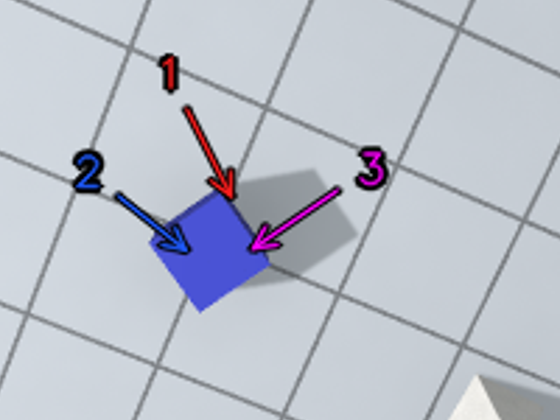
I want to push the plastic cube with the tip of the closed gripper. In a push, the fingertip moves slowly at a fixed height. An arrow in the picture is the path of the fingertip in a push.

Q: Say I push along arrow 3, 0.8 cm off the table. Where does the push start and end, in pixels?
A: From (337, 190) to (253, 248)

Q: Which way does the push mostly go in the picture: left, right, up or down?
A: left

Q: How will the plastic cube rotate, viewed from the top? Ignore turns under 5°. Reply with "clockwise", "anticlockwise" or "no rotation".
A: clockwise
